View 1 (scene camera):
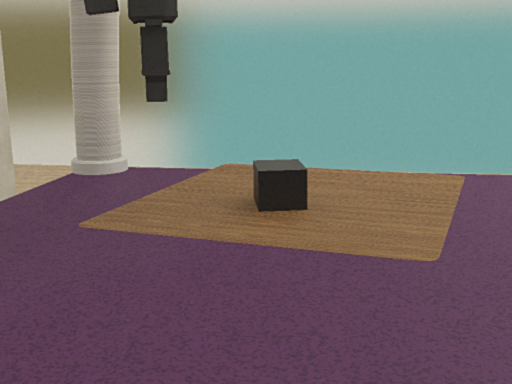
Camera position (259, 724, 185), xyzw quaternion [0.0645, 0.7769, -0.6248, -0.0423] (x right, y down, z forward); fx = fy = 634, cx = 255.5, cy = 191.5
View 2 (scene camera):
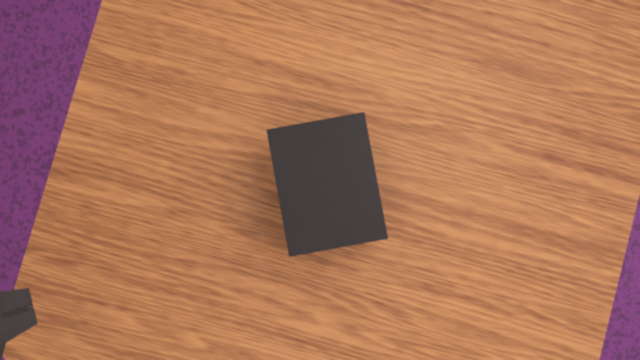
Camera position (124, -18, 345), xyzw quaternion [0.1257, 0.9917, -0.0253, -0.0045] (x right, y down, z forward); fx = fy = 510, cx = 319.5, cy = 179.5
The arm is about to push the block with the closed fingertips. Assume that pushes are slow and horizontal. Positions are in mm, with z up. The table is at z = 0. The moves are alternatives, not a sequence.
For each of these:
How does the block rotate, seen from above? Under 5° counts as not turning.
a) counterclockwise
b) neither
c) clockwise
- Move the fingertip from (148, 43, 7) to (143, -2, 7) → c
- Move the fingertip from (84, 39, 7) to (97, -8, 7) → a
